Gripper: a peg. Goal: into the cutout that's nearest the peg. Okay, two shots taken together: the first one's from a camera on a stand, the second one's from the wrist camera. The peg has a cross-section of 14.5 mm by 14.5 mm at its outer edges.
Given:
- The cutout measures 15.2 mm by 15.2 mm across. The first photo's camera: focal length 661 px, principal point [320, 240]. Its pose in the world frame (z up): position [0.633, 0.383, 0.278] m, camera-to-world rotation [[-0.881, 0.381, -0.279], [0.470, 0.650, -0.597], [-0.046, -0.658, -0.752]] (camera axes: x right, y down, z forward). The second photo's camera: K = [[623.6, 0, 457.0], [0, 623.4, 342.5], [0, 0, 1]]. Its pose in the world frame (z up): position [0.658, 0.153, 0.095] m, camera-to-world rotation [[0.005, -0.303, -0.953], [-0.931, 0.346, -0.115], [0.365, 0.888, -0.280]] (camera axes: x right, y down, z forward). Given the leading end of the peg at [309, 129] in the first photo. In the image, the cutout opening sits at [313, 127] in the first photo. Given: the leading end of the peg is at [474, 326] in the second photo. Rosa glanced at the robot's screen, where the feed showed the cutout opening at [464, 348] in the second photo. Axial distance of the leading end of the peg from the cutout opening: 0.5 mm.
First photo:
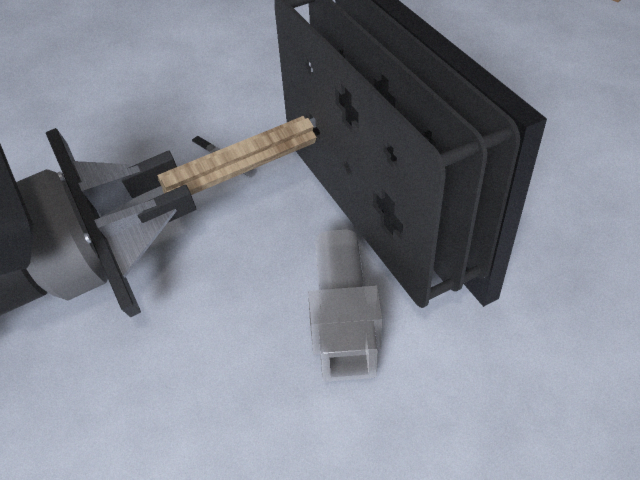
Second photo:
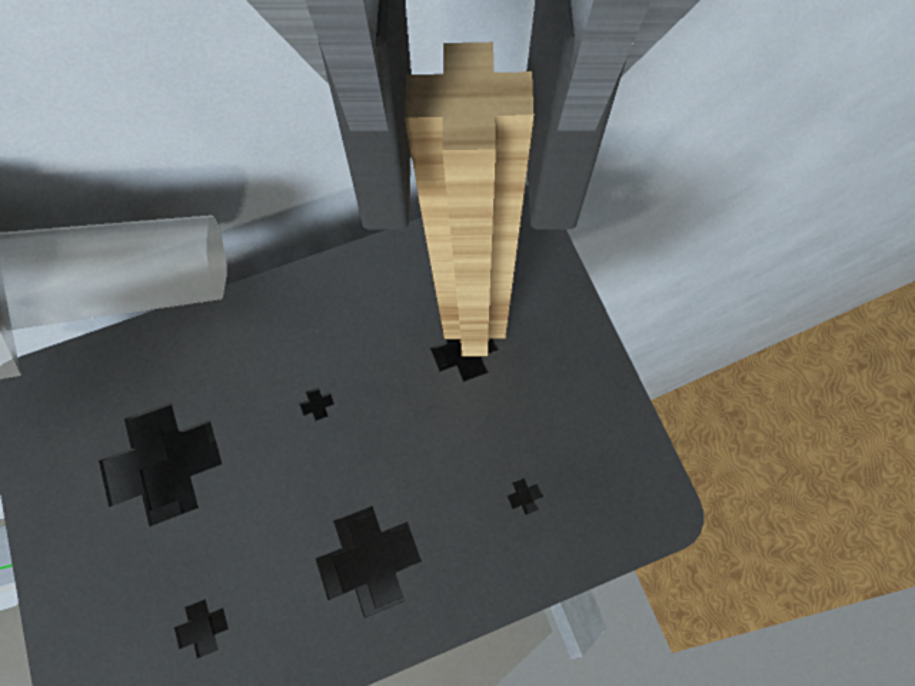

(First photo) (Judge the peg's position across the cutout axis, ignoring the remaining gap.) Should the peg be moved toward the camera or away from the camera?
toward the camera
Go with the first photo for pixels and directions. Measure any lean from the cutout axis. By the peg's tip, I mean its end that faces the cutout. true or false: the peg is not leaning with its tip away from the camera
false
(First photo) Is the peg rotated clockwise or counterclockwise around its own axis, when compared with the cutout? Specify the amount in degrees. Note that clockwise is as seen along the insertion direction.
21° clockwise
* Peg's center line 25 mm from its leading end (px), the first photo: [267, 146]
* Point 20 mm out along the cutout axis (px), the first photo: [279, 140]
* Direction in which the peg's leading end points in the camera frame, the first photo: [0.86, -0.41, 0.30]
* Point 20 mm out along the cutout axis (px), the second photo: [465, 320]
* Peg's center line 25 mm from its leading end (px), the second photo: [473, 287]
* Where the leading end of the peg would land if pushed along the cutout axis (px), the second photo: [474, 327]
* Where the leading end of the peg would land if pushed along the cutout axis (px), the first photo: [309, 129]
